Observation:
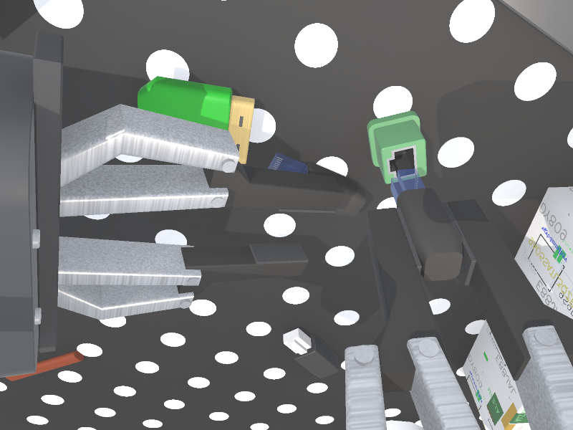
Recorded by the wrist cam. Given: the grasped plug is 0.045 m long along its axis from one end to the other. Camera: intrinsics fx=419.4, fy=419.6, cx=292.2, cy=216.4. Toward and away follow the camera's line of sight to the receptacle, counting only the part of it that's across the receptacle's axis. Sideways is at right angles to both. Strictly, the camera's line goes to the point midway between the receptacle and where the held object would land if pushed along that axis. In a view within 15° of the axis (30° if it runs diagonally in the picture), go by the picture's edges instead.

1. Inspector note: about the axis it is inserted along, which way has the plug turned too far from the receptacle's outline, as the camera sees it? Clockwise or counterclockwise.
clockwise
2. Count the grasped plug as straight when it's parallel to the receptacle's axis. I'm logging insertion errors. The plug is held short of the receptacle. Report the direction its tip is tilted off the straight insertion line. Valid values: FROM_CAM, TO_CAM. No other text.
FROM_CAM
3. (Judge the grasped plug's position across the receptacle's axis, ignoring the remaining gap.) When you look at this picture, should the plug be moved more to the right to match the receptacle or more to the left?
right
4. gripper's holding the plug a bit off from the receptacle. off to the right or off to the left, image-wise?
to the left
